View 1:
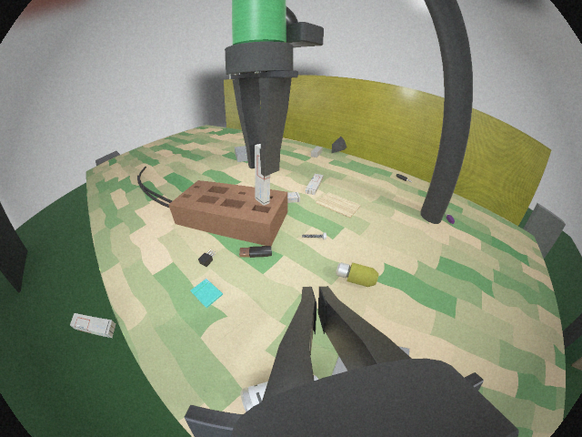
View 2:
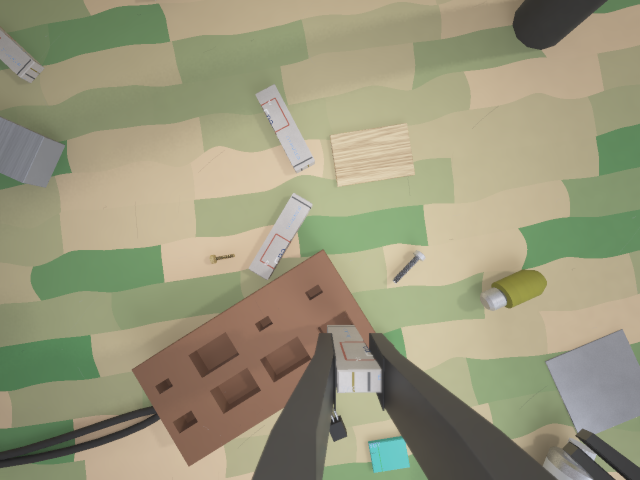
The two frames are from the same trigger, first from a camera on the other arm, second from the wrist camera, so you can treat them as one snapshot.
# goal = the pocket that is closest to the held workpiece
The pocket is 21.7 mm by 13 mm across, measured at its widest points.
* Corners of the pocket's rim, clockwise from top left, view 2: [317, 328], [344, 311], [354, 327], [327, 344]
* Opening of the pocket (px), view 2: [336, 328]
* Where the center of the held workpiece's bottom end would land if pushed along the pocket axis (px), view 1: [262, 208]
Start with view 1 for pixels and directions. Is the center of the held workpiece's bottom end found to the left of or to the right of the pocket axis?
Right
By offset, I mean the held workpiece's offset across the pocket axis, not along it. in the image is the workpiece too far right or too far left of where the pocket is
too far right
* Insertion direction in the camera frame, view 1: [-0.02, 0.80, 0.60]
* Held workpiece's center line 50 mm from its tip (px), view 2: [352, 361]
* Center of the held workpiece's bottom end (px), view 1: [262, 201]
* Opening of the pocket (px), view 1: [261, 208]
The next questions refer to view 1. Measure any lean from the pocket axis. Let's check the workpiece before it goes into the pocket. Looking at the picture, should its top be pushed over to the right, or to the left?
Left
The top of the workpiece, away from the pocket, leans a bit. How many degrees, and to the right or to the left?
3° to the right
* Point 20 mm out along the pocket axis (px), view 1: [260, 194]
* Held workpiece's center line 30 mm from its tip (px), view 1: [262, 179]
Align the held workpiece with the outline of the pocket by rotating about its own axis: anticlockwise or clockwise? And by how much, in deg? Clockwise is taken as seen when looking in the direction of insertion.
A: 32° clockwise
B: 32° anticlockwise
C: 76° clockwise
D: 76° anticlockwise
B
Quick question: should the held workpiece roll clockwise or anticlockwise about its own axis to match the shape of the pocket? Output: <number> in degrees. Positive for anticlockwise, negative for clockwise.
32
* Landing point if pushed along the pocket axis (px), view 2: [339, 326]
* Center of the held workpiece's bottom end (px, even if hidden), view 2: [340, 331]
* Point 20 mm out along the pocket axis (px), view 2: [337, 337]
